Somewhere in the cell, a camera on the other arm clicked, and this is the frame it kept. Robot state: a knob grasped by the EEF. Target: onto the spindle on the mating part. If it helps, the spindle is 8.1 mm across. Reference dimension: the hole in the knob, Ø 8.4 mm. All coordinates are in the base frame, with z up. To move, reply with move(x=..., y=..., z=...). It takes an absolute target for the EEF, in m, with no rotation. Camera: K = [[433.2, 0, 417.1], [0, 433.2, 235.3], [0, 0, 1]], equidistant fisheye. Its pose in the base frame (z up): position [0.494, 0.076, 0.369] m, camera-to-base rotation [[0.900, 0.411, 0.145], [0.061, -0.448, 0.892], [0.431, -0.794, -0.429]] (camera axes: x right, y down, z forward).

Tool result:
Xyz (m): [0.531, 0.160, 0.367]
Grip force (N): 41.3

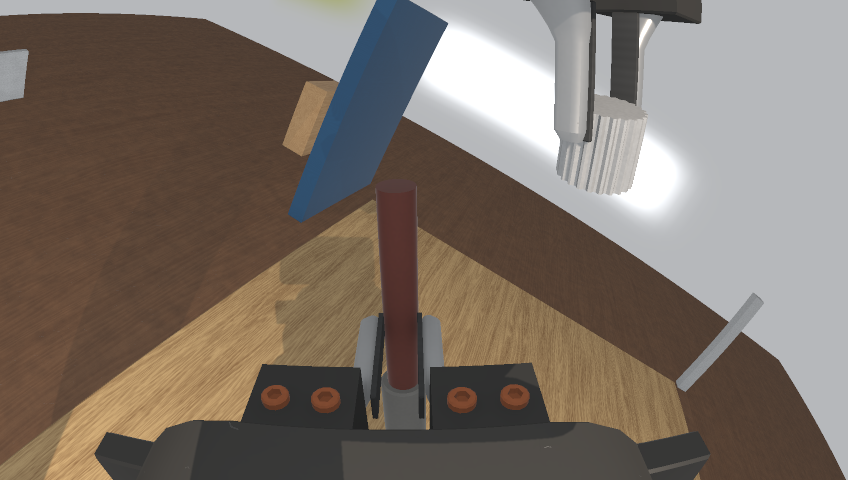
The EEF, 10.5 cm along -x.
move(x=0.426, y=0.160, z=0.367)
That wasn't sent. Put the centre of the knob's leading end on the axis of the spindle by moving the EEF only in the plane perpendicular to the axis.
move(x=0.494, y=0.154, z=0.349)
